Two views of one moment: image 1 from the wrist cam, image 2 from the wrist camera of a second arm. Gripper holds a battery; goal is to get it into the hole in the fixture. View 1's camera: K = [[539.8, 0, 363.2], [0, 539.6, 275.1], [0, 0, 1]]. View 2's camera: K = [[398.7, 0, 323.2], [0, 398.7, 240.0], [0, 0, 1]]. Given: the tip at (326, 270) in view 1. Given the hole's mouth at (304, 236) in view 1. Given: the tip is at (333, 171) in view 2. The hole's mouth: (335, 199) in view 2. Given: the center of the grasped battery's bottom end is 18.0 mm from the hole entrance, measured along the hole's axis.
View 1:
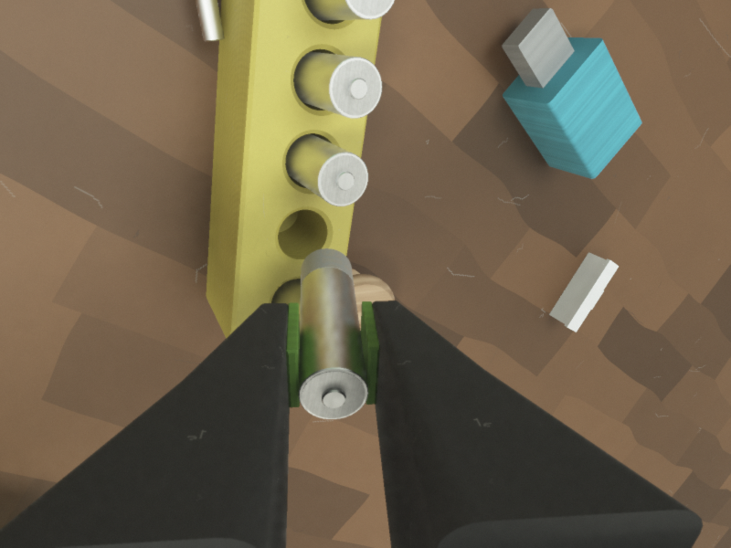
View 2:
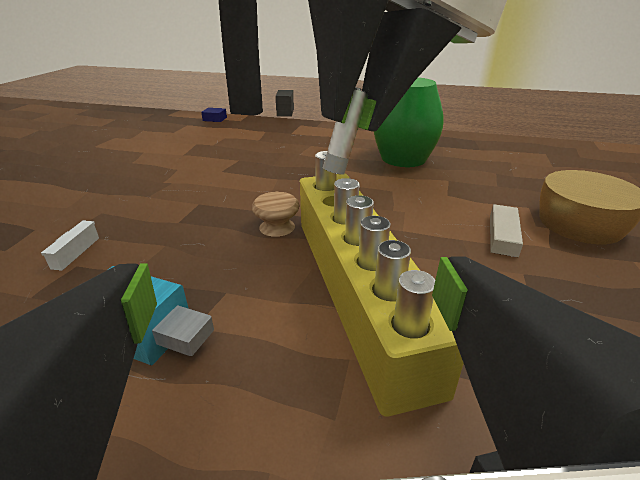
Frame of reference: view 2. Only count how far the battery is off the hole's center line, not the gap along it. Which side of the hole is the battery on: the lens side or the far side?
the far side
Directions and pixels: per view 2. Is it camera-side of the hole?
No.
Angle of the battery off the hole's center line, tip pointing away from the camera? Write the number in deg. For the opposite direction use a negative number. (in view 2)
-16
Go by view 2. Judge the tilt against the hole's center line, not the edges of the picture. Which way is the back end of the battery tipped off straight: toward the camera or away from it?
The back end is tipped away from the camera.
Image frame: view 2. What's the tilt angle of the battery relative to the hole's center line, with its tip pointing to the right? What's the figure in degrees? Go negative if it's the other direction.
-15
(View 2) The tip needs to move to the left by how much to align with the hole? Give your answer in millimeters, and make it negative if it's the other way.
-1.4
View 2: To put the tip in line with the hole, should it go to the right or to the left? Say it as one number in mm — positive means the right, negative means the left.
1.4
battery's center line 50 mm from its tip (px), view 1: (333, 395)
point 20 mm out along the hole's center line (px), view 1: (329, 259)
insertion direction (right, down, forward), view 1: [-0.44, -0.38, 0.82]
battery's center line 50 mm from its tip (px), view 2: (357, 90)
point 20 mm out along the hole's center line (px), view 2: (335, 170)
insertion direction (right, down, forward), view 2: [0.00, 0.83, 0.55]
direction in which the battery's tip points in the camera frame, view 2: [-0.27, 0.91, 0.30]
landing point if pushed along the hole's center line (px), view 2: (333, 197)
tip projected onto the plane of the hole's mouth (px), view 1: (304, 248)
